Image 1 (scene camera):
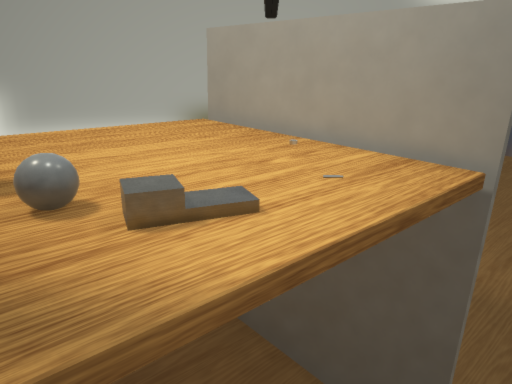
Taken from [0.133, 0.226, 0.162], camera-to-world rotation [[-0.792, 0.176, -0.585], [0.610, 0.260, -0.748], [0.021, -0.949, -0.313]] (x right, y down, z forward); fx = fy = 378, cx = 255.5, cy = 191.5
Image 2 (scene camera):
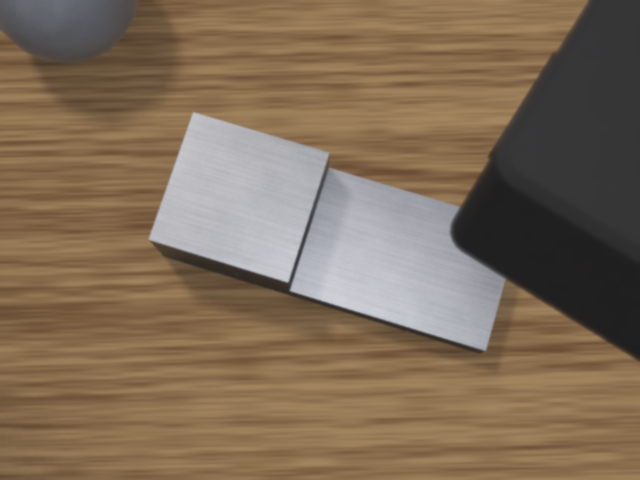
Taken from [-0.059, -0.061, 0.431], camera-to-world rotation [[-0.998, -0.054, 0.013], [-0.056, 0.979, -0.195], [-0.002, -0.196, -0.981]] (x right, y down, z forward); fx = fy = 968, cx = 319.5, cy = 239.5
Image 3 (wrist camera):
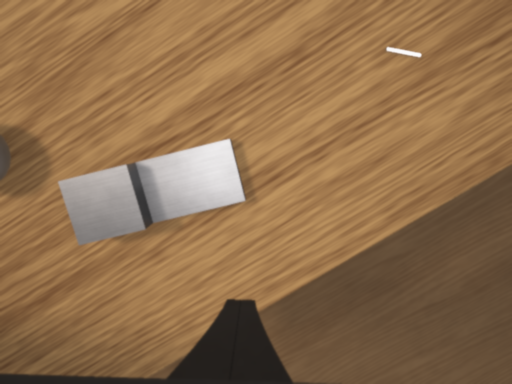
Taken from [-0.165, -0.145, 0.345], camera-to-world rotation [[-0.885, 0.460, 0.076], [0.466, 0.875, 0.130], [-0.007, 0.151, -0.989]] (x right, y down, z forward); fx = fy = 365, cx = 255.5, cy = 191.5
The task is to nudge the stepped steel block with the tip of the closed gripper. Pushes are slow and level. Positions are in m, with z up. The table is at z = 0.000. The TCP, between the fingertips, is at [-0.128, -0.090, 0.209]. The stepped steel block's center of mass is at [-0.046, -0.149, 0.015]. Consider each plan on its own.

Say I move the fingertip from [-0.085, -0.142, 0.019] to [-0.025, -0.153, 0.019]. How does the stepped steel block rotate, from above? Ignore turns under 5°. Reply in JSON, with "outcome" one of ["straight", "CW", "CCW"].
{"outcome": "straight"}

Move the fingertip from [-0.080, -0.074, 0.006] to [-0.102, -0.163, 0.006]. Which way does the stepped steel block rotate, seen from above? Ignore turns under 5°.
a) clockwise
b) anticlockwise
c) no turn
b

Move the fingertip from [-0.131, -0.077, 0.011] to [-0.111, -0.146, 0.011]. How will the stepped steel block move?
It slides, and turns counterclockwise by about 25° (seen from above).

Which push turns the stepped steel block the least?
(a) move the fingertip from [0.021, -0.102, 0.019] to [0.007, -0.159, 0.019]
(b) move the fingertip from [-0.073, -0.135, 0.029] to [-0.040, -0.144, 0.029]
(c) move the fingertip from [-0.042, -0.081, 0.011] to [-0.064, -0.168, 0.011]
(b)

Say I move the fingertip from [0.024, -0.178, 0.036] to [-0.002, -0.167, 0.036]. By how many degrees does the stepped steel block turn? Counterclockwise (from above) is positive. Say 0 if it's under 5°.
0

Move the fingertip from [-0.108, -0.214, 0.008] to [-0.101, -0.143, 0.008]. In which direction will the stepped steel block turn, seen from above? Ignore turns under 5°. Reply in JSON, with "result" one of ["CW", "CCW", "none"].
{"result": "CW"}

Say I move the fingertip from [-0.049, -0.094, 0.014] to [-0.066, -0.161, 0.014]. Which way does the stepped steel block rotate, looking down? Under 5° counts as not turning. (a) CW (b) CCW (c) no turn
b

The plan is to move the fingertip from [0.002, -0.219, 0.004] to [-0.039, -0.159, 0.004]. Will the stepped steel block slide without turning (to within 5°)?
No

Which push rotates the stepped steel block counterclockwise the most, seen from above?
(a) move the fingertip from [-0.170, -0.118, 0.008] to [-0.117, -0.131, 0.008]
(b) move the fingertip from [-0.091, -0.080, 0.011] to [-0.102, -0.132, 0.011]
(b)
